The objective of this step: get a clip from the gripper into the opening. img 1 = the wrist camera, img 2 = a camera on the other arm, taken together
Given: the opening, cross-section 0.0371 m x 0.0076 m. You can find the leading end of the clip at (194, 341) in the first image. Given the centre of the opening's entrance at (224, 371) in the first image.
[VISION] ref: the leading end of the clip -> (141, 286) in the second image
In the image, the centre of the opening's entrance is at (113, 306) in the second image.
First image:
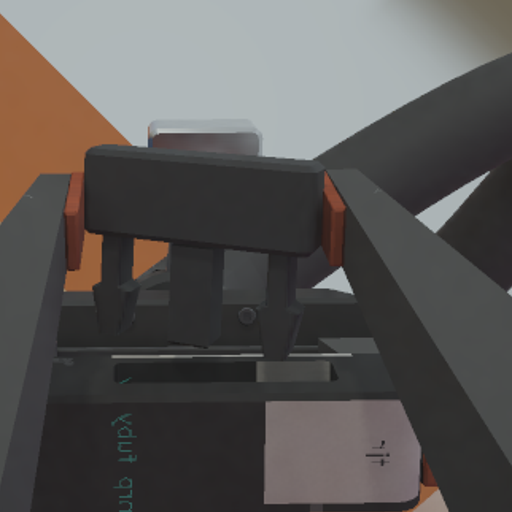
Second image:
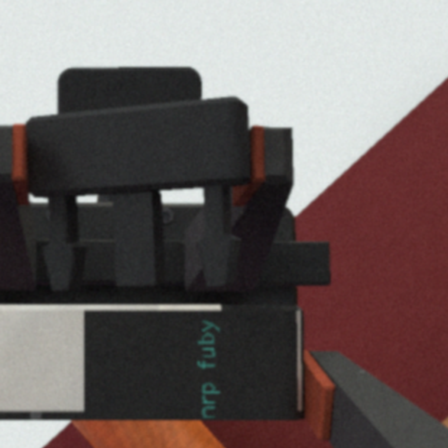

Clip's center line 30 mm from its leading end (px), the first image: (201, 168)
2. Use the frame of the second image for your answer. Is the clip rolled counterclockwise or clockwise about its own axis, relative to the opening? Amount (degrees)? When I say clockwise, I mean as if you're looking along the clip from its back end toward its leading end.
Clockwise, 21 deg
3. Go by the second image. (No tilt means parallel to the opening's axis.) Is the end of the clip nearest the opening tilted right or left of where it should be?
right
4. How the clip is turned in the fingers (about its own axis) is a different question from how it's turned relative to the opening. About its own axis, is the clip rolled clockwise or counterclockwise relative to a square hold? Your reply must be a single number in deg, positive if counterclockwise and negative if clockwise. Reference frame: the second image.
-21
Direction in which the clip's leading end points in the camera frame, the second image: [0.05, 1.00, 0.06]
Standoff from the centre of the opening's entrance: 3.5 mm
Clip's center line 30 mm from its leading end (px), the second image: (134, 122)
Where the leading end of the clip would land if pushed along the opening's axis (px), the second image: (141, 305)
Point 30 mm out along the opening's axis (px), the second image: (113, 149)
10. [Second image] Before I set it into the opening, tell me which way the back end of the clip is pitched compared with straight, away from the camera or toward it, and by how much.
Toward the camera by 7°
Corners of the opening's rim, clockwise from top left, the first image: (114, 362), (331, 360), (339, 381), (113, 383)
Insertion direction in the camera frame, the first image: [0.01, 0.98, 0.19]
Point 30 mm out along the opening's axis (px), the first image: (226, 199)
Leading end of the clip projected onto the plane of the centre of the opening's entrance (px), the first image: (194, 360)
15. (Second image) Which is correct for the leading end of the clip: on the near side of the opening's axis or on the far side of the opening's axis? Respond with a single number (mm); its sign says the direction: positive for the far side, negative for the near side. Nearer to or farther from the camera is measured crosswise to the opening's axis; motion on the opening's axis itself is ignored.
-4.3
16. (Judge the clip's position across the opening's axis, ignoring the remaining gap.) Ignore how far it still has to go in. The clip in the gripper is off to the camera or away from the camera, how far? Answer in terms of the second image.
To the camera, 4.3 mm.
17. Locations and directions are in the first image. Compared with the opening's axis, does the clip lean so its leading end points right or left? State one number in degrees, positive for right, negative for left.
-2
